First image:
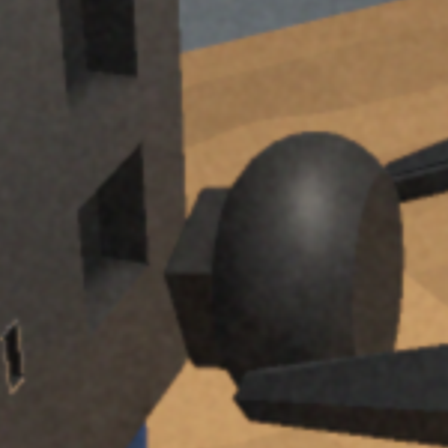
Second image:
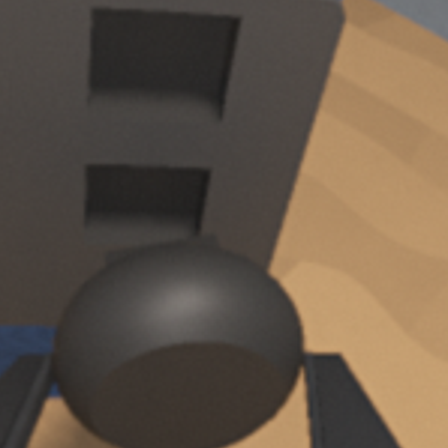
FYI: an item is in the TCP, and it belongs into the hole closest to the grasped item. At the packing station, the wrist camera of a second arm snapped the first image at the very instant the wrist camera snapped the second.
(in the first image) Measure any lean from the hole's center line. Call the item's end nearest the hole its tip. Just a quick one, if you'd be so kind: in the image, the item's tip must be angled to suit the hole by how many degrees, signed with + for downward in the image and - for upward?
-8°
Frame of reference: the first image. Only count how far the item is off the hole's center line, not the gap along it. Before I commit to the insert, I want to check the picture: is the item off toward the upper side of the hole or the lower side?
It's off toward the lower side in the picture.
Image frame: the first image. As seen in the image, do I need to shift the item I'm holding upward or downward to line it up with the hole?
upward
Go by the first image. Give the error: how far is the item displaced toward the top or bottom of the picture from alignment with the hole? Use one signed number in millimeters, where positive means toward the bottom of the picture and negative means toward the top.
+4.4 mm
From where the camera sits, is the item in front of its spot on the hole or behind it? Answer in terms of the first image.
behind
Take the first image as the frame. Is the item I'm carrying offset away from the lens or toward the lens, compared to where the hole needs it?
It's offset away from the lens.
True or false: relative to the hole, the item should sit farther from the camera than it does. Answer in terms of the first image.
False
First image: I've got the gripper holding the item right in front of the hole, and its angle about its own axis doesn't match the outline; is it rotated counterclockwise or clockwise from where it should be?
It's rotated 11° counterclockwise from where it should be.
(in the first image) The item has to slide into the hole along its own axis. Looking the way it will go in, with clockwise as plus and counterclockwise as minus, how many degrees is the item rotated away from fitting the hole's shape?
-11°
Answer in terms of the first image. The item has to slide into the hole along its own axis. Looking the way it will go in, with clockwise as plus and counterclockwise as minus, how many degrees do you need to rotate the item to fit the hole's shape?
+11°
